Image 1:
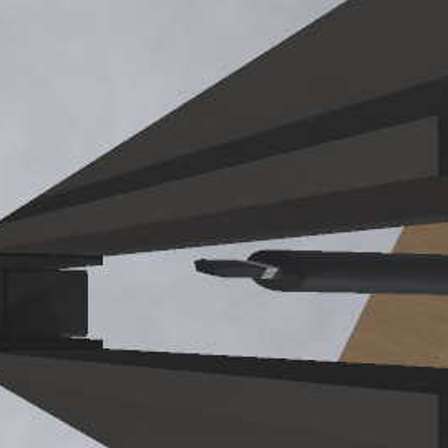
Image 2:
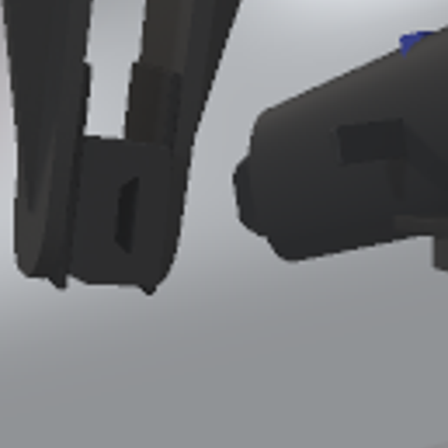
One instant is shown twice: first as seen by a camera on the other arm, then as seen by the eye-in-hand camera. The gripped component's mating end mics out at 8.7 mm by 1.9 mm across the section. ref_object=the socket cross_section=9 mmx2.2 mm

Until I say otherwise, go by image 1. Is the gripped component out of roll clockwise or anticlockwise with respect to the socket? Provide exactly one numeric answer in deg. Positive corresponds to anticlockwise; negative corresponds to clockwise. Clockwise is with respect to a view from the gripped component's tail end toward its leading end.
11

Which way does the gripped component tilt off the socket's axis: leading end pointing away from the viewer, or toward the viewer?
Away

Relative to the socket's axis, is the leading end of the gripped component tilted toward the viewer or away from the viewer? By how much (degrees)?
Away, 11 degrees

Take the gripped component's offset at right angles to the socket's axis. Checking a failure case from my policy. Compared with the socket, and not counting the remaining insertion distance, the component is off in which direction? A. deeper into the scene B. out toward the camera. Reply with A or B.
B

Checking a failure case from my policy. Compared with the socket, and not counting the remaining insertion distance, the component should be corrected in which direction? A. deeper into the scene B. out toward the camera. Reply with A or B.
A

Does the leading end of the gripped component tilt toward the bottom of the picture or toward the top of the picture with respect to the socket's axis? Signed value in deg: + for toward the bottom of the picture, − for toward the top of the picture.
-1
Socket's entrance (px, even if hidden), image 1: [56, 304]
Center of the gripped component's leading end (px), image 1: [204, 268]
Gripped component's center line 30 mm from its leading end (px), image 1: [386, 273]
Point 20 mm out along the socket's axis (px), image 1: [169, 304]
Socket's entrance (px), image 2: [126, 214]
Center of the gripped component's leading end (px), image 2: [242, 198]
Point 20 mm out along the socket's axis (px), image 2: [178, 232]
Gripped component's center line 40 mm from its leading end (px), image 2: [405, 144]
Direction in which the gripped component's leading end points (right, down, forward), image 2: [-0.37, 0.15, 0.92]
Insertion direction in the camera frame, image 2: [-0.38, -0.04, 0.93]
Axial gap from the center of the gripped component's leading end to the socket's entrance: 23 mm
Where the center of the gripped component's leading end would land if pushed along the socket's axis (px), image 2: [175, 181]
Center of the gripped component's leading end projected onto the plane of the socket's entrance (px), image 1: [72, 265]

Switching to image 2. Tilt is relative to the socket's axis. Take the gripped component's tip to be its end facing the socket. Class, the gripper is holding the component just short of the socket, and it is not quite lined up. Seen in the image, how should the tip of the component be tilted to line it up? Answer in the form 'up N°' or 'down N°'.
up 11°

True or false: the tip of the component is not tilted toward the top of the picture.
True
